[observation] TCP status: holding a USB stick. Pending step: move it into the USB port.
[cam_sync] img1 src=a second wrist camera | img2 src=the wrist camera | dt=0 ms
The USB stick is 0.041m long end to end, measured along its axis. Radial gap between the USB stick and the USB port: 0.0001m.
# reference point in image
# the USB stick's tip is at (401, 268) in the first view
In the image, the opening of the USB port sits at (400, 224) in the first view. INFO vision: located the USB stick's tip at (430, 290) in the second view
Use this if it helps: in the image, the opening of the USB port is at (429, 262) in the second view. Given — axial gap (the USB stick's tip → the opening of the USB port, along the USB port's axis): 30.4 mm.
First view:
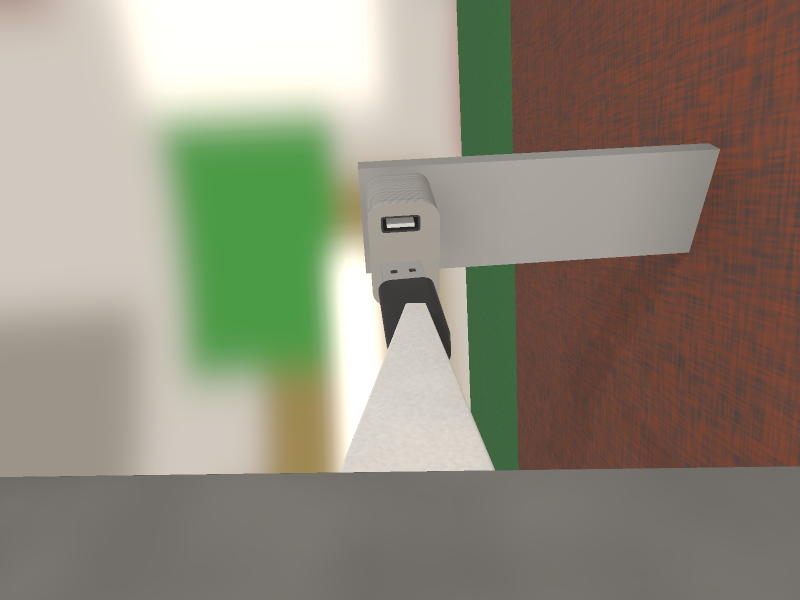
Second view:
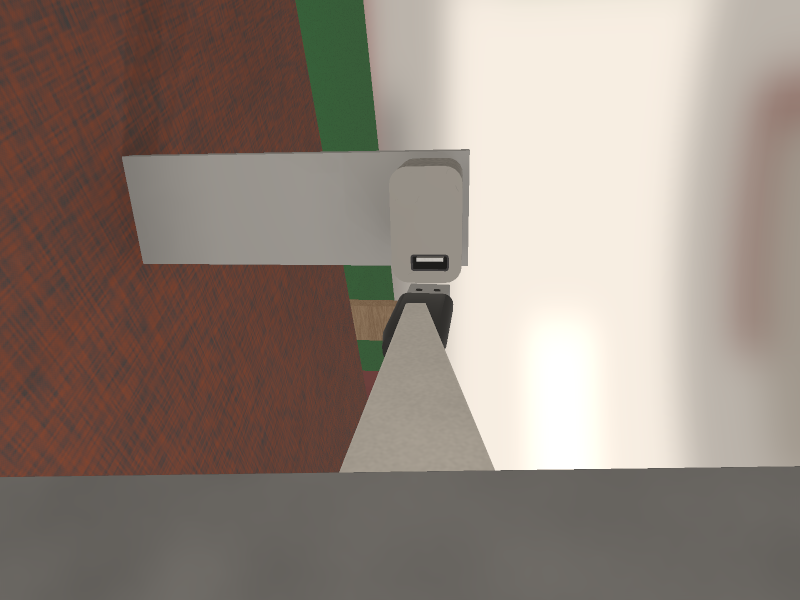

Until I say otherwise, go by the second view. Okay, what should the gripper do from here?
Tilt the USB stick's back end 3° right, pivoting on its tip. Move the USB stick 2 mm left and 1 mm away from the camera. Then push it straight in.
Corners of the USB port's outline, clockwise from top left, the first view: (382, 218), (418, 216), (418, 229), (383, 231)
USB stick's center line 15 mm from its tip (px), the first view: (407, 295)
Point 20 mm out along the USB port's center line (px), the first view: (405, 250)
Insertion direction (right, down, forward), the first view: [-0.08, -0.53, 0.84]
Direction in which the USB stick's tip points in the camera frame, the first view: [-0.13, -0.53, 0.84]
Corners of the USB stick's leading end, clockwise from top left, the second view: (410, 283), (450, 284), (450, 298), (410, 297)
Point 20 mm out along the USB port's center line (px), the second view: (425, 280)
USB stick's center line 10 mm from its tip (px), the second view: (426, 302)
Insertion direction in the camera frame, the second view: [0.11, -0.34, 0.94]
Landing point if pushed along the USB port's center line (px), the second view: (435, 262)
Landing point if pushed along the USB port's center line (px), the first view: (394, 224)
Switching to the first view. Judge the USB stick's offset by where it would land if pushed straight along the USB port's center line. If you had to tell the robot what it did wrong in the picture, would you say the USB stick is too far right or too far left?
I'd say it's too far left.
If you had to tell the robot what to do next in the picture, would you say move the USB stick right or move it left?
I'd say move it right.
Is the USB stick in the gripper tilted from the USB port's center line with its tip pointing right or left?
Left
